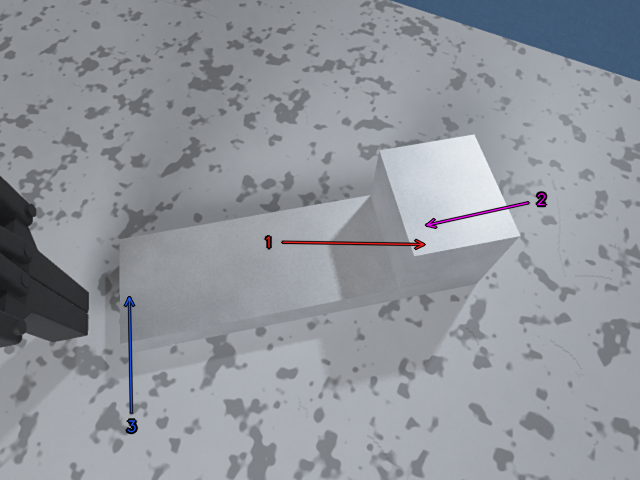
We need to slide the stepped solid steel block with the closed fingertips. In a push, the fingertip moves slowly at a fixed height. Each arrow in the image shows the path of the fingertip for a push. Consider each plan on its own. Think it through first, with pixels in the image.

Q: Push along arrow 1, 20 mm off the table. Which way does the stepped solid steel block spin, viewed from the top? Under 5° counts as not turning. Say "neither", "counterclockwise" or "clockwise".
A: Center of mass: (346, 245)
Path: (282, 242) to (423, 244)
Looking along the push, its line passes 1 mm right of the center of mass.
That leaves almost no lever to turn it.
Answer: neither

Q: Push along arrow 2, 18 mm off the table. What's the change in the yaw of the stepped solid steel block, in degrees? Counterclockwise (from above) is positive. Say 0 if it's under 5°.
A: Center of mass: (346, 245)
Path: (528, 202) to (427, 225)
Looking along the push, its line passes 1 mm right of the center of mass.
That leaves almost no lever to turn it.
Answer: 0
